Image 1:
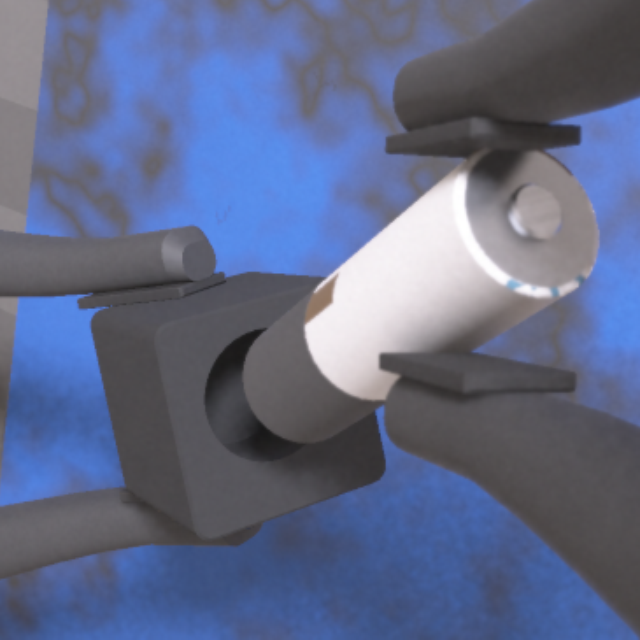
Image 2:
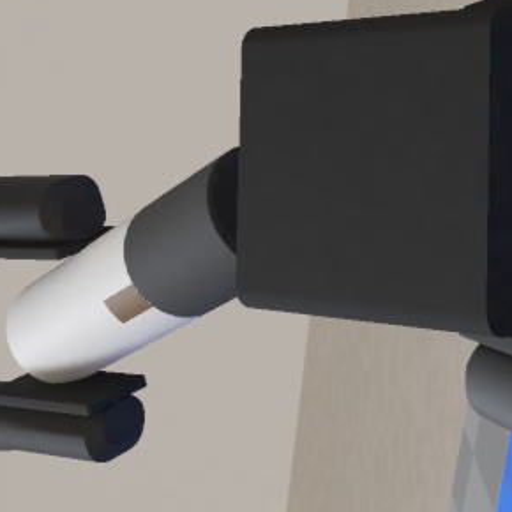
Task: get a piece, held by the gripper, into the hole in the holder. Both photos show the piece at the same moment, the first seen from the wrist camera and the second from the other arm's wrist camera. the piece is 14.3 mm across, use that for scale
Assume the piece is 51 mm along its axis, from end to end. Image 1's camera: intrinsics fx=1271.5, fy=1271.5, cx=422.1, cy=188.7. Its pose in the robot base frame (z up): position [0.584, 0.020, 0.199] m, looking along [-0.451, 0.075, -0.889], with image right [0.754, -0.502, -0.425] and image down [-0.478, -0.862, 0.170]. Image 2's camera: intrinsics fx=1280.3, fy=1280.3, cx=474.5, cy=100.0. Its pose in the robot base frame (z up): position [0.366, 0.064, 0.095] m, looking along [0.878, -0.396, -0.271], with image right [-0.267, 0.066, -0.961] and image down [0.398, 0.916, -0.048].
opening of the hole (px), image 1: [268, 394]
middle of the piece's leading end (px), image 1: [300, 382]
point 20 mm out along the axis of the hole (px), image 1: [337, 415]
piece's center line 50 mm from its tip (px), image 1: [531, 215]
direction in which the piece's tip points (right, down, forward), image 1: [-0.46, 0.40, 0.79]
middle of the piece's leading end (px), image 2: [266, 205]
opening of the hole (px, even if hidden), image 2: [329, 184]
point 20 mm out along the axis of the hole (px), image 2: [203, 181]
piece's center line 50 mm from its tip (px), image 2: [57, 331]
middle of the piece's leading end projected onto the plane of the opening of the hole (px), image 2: [332, 208]
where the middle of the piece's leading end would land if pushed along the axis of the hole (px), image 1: [268, 374]
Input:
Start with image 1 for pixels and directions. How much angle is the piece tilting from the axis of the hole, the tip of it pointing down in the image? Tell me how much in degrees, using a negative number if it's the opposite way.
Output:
21
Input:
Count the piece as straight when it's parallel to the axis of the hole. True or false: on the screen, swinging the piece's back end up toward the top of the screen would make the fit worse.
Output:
True
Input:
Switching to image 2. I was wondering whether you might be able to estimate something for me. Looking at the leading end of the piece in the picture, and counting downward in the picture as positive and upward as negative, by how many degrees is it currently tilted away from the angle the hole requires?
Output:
-21°
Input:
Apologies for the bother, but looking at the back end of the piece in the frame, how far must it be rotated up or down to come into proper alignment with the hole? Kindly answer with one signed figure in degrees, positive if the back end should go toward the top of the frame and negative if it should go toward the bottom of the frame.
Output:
+21°
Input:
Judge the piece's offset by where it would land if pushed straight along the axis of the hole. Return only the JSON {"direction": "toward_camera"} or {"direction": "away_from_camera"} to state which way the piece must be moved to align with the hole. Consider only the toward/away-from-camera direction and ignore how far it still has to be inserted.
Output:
{"direction": "toward_camera"}
